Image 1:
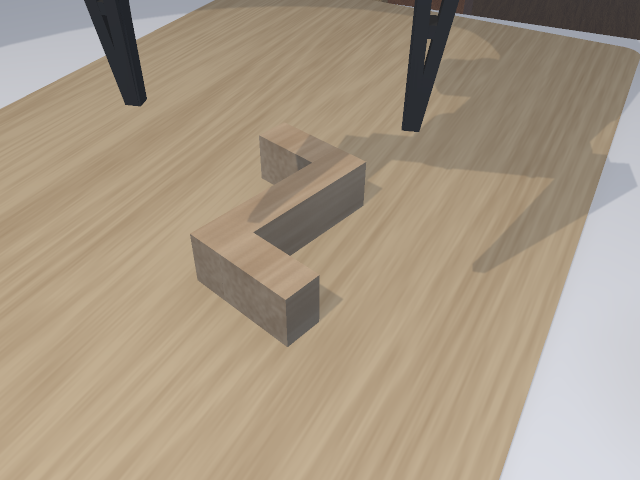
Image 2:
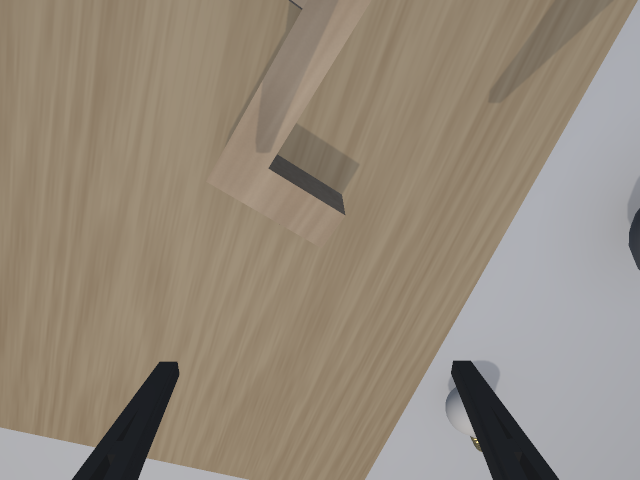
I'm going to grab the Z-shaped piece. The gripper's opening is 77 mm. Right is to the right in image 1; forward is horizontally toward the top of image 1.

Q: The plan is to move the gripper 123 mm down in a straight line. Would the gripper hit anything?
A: Yes.
